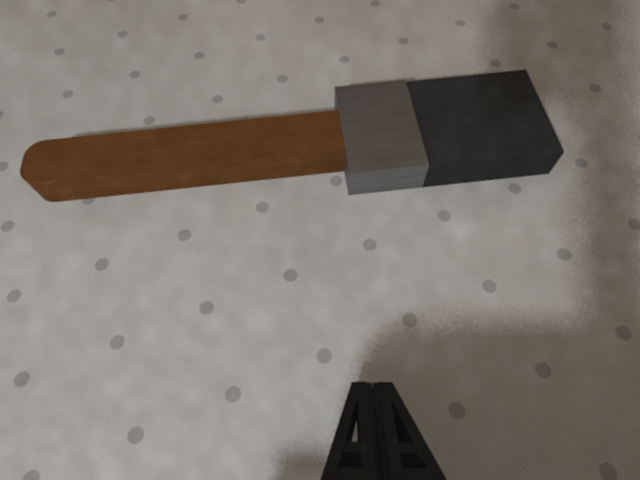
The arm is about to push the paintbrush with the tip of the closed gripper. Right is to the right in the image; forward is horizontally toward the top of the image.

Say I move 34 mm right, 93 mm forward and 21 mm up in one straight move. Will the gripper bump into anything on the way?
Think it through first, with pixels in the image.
Path of the gripper's tip: [371, 391] to [468, 81]
Height above the table: 4 mm to 25 mm
Nothing is in the way.
Answer: No
